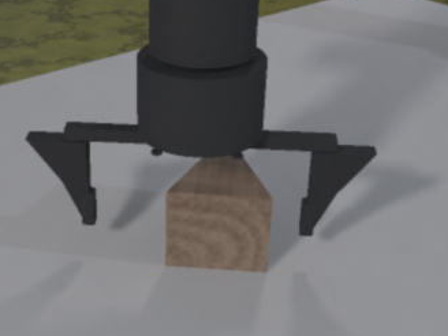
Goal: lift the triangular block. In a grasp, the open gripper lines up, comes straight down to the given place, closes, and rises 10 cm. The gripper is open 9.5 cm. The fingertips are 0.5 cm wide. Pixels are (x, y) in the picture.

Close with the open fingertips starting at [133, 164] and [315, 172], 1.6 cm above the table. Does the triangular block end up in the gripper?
No.
